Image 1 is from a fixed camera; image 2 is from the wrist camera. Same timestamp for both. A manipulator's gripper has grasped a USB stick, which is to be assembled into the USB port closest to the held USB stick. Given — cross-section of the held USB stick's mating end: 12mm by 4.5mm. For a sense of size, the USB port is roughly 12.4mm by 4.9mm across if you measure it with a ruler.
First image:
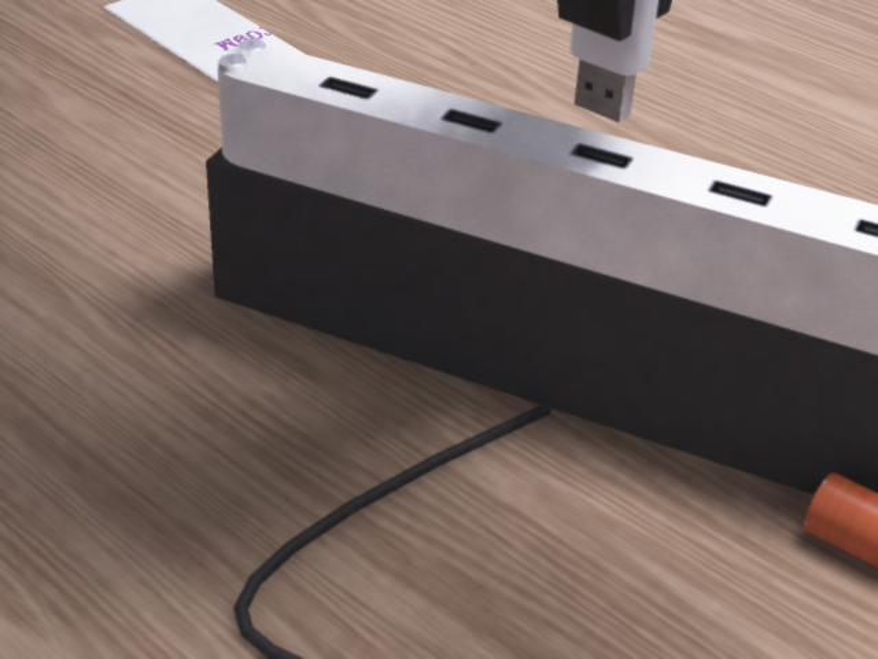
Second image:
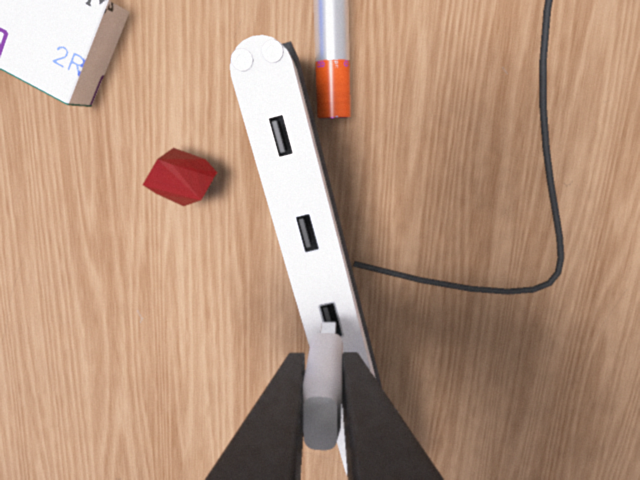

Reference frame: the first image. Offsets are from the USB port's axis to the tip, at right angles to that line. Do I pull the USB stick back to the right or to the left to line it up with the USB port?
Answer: right
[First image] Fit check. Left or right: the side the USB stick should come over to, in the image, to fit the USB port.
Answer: Right
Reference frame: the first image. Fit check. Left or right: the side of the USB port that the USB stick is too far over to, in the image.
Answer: Left
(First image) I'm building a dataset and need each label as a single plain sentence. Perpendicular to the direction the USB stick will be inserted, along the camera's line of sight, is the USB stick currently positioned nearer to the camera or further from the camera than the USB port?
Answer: It is positioned further from the camera.
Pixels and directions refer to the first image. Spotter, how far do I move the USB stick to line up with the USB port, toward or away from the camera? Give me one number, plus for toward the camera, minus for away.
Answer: +1.5 mm
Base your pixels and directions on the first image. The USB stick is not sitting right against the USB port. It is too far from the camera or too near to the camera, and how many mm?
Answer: Too far from the camera, by 1.5 mm.
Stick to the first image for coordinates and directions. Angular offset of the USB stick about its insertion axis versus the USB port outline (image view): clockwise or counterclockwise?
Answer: clockwise
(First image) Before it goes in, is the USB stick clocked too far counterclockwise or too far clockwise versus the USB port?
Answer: clockwise
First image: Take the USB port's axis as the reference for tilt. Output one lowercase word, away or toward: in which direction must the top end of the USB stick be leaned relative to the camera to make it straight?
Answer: toward
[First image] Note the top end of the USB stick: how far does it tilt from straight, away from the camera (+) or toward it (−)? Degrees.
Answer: 3°
